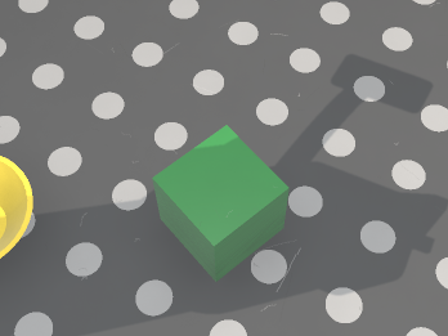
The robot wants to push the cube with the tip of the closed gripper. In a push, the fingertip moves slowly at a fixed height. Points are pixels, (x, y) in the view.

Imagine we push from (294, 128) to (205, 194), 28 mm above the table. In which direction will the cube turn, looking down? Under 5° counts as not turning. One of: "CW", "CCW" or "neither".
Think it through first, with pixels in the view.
In the view, it goes mostly left.
The center of mass is at (221, 204).
The push's line passes above the center of mass.
Pushing left, above the center of mass, turns it counterclockwise.
Answer: CCW
